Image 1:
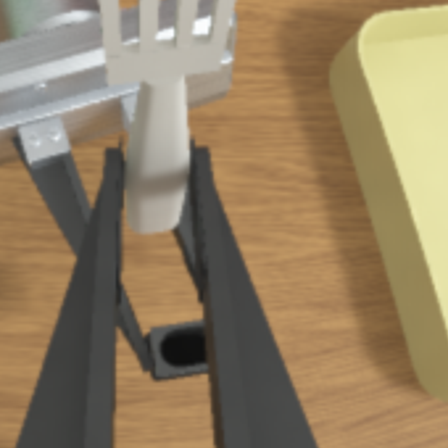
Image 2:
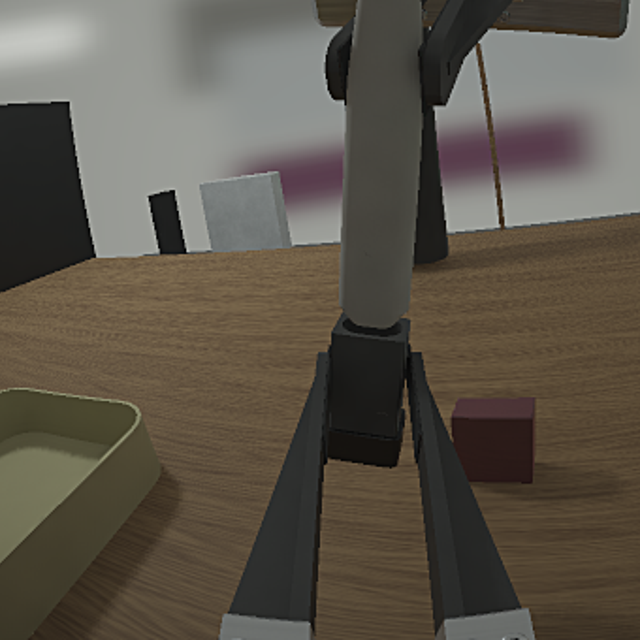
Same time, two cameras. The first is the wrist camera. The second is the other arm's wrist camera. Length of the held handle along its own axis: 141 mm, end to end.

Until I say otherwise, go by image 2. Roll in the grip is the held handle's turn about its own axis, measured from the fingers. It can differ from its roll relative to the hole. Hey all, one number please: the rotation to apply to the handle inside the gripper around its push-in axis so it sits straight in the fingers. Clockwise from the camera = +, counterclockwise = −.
8.3°
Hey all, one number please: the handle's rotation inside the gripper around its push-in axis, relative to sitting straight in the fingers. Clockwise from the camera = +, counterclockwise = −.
-8.3°
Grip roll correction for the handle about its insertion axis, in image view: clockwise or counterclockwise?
clockwise
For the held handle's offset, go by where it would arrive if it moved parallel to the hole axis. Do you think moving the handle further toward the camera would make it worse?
Yes
